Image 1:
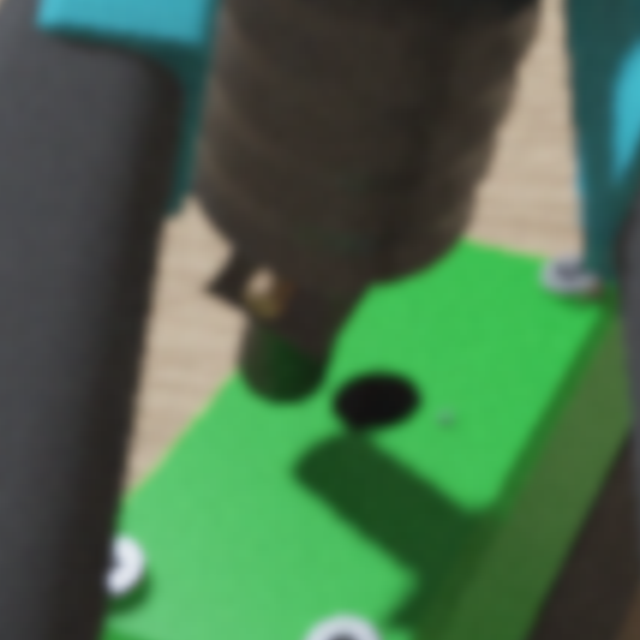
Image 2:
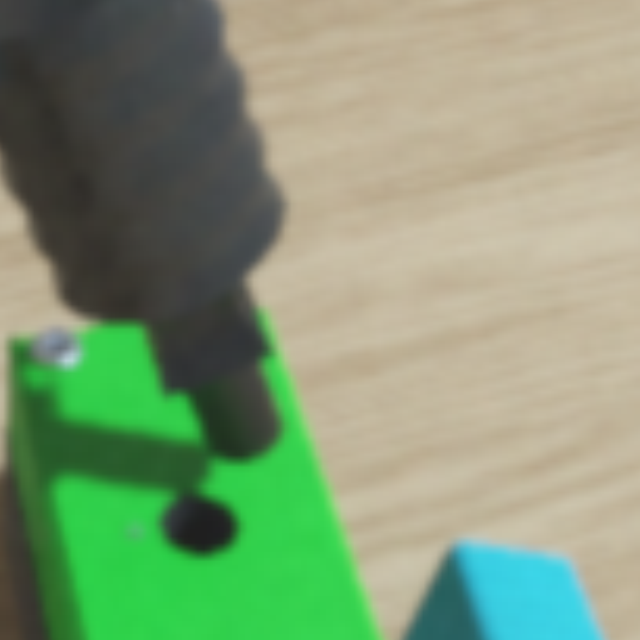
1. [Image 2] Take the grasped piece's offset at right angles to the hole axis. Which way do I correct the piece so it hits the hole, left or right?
left
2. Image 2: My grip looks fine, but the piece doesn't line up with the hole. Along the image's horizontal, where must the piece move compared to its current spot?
To the left of it.
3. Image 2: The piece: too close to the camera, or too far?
Too far
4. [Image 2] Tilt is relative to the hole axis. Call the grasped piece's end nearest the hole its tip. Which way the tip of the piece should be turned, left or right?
It should be turned to the left.
